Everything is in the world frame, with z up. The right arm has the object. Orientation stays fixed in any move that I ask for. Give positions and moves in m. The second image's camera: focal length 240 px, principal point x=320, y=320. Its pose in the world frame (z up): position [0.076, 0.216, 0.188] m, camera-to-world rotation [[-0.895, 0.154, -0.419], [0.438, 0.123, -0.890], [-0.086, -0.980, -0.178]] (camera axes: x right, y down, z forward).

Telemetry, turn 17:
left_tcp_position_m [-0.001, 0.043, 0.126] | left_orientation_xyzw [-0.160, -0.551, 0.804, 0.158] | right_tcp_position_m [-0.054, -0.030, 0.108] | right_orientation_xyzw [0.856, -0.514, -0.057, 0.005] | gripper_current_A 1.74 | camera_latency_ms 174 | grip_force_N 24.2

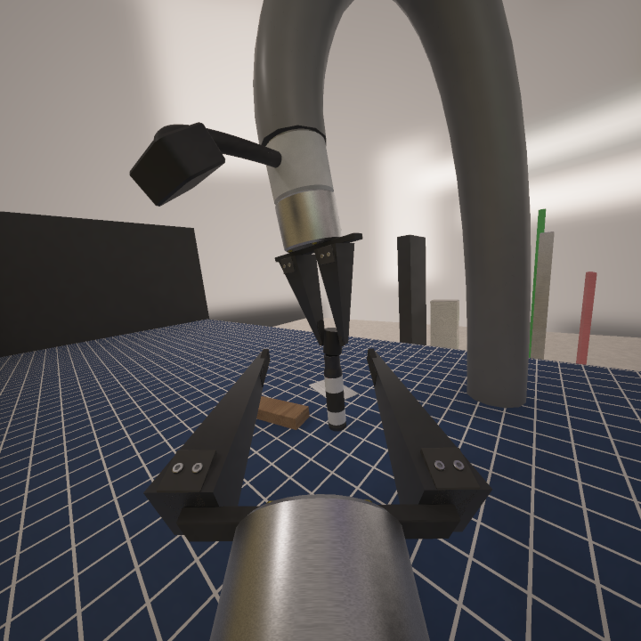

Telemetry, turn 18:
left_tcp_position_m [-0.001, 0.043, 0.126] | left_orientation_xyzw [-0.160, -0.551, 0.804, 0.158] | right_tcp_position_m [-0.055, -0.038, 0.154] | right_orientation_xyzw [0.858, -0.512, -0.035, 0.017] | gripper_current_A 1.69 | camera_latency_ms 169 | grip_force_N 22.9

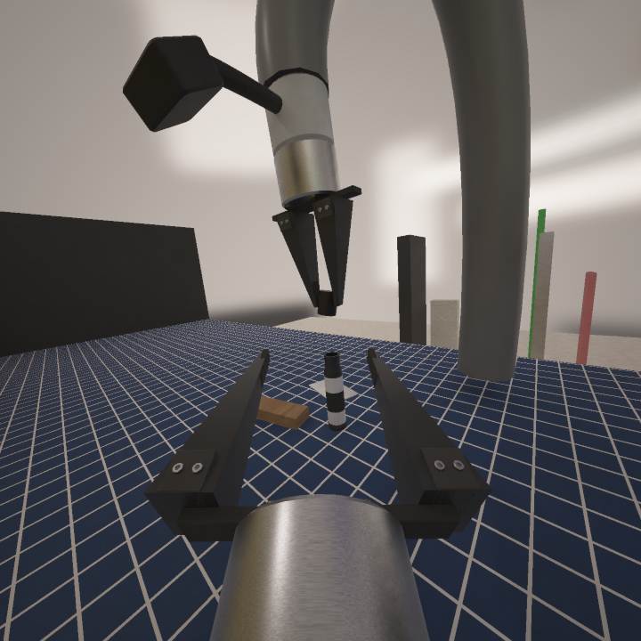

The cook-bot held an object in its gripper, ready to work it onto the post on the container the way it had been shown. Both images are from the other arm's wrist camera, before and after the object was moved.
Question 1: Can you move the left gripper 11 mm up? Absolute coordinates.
[-0.001, 0.043, 0.137]
